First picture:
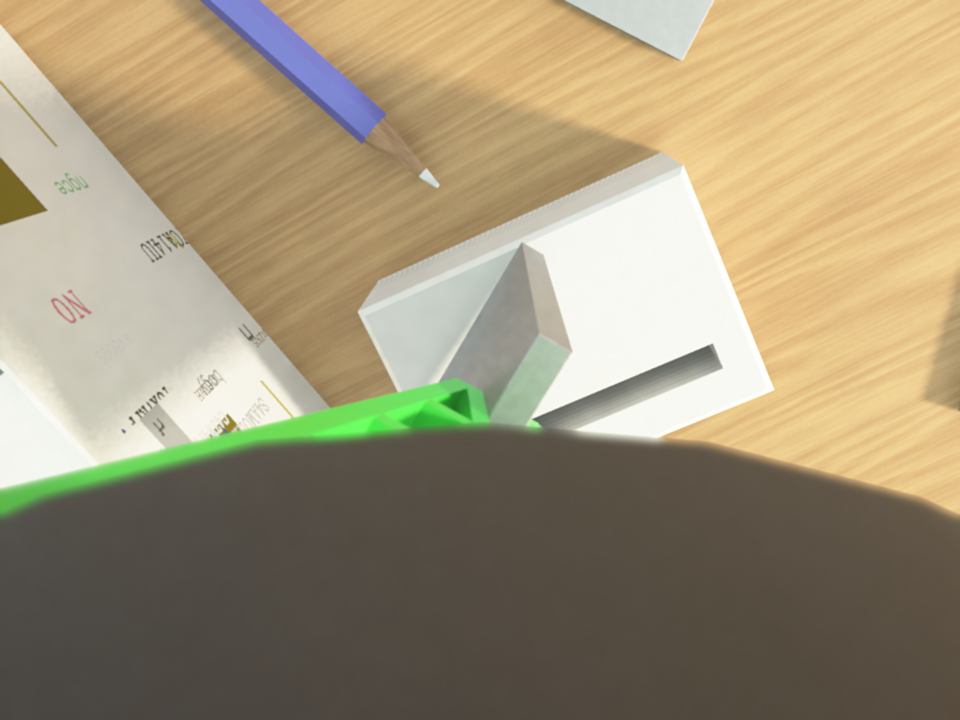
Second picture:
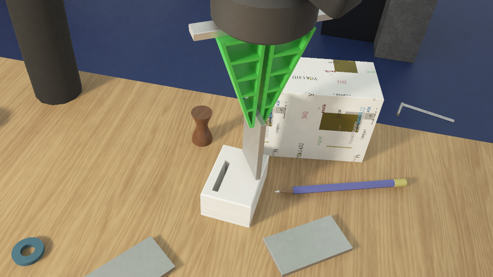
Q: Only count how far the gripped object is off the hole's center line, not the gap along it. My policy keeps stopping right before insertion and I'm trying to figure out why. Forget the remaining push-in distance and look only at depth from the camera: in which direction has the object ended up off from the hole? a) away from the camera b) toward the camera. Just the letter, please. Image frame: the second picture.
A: a
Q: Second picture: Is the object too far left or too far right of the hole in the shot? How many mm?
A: Right, 27.2 mm
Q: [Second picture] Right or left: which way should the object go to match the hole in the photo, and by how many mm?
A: Left, 27.2 mm
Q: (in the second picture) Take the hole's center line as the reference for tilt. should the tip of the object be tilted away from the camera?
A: no
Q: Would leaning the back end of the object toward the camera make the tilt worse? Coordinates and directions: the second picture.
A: Yes
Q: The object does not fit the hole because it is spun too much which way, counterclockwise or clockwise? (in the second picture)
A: counterclockwise
